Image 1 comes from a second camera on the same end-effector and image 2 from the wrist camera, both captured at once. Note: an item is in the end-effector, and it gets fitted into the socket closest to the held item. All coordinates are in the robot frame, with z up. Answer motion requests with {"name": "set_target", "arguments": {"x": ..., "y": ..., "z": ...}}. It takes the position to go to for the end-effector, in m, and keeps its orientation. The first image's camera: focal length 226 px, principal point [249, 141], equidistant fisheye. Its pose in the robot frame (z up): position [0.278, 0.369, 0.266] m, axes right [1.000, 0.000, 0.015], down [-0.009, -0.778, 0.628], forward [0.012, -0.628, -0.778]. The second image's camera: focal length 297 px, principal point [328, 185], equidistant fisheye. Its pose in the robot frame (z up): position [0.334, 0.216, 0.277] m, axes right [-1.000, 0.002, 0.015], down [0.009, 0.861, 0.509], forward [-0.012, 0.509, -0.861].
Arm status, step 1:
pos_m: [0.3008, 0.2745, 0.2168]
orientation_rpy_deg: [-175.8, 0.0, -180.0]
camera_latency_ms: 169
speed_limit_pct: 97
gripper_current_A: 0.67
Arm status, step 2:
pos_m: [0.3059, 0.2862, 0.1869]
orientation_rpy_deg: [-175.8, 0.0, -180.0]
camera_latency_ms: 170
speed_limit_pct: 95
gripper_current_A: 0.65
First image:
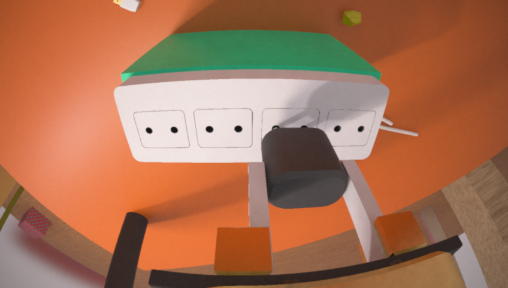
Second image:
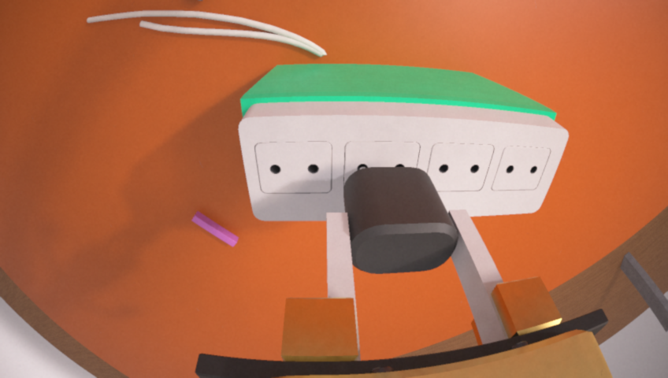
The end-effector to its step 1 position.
{"name": "set_target", "arguments": {"x": 0.3008, "y": 0.2745, "z": 0.2168}}
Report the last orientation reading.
[-175.8, 0.0, -180.0]
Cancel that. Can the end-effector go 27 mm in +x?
{"name": "set_target", "arguments": {"x": 0.3329, "y": 0.2862, "z": 0.1869}}
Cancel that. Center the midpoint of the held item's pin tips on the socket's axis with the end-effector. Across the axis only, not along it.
{"name": "set_target", "arguments": {"x": 0.3059, "y": 0.2861, "z": 0.1869}}
